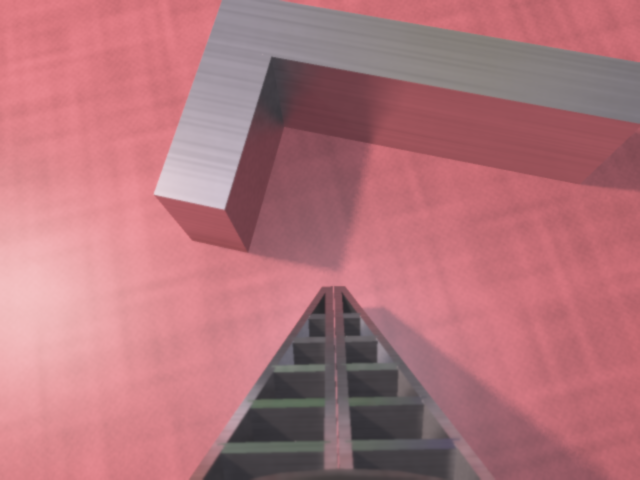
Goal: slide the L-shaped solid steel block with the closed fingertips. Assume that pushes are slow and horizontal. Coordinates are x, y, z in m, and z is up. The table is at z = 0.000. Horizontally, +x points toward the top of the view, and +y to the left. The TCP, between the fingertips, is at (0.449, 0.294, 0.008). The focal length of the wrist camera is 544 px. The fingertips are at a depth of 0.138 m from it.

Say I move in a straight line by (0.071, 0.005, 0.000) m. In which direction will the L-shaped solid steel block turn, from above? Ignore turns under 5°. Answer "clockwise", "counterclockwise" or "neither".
clockwise

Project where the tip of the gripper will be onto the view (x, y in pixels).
(314, 75)

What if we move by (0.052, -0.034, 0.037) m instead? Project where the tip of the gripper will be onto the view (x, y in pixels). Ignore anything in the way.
(488, 46)

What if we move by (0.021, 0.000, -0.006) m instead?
(333, 243)
